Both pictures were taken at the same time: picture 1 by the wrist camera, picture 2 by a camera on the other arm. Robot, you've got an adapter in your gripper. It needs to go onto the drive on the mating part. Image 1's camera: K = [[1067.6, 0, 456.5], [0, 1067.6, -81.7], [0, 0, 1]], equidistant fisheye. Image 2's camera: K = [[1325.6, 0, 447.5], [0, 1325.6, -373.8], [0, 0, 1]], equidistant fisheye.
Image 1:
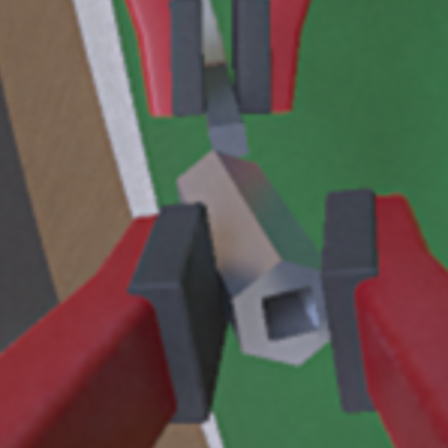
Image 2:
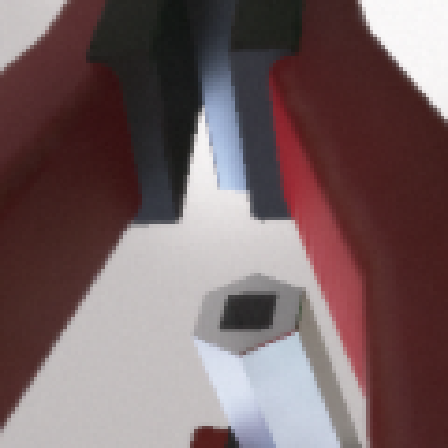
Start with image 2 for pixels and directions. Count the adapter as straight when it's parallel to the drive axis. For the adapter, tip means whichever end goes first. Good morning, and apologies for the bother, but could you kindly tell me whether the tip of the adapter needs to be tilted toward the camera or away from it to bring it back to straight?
Toward
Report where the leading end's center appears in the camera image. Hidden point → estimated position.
(248, 311)
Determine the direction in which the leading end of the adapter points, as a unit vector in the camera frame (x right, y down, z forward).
[-0.18, -0.95, -0.26]
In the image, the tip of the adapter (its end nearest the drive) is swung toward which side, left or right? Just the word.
left
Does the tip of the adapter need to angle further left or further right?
Further right
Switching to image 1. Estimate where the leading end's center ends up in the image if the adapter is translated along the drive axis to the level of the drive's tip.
(210, 145)
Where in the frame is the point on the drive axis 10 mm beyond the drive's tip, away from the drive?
(233, 160)
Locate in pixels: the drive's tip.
(228, 141)
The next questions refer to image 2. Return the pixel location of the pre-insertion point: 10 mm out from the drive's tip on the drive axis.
(261, 237)
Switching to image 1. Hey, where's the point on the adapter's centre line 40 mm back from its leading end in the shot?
(283, 303)
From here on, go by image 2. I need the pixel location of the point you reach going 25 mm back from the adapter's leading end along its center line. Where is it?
(297, 435)
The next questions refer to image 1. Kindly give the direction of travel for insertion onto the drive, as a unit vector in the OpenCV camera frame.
[-0.28, -0.14, 0.95]
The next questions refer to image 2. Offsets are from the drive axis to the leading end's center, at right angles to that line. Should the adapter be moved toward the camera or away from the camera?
toward the camera
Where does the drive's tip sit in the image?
(249, 174)
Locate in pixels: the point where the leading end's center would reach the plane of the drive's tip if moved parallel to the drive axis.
(220, 172)
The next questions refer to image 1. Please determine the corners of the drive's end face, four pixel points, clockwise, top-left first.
(209, 127), (243, 122), (248, 154), (214, 159)
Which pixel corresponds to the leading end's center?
(220, 193)
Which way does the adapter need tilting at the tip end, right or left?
Right
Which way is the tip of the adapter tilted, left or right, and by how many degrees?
Left, 7 degrees
